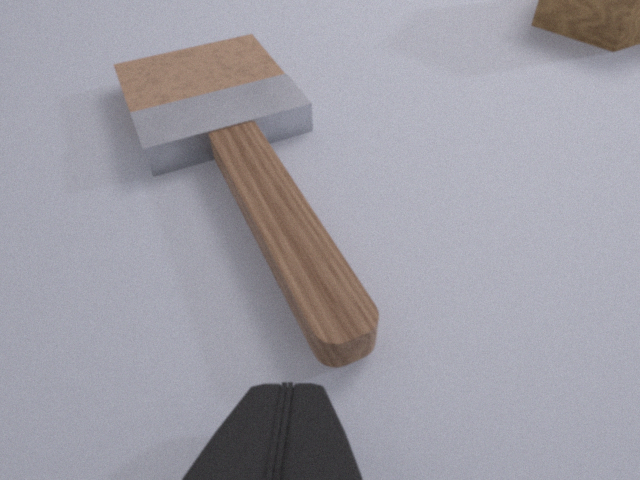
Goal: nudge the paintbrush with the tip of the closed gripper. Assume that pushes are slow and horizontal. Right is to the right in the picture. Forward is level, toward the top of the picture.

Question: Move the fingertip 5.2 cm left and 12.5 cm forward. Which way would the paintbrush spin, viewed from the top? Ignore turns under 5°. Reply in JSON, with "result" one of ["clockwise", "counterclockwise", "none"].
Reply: {"result": "clockwise"}

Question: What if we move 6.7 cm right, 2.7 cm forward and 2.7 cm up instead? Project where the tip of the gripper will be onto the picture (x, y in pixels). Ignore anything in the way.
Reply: (575, 223)

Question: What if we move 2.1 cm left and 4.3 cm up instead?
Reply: (146, 277)

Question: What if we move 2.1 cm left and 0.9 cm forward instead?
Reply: (204, 357)
